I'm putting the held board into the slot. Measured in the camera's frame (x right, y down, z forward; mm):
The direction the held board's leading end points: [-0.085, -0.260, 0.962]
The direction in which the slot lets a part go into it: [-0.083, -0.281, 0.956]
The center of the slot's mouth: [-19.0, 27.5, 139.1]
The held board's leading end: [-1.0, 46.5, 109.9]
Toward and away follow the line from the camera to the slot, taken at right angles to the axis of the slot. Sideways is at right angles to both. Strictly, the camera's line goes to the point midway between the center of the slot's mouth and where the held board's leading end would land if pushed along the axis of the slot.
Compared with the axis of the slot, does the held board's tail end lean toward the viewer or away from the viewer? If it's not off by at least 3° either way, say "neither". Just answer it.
neither
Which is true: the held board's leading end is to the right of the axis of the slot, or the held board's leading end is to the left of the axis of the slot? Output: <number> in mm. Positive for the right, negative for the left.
15.3
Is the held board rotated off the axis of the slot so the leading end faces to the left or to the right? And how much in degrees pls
0.1° left
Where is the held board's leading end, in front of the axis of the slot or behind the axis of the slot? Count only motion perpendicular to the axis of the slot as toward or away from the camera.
Behind
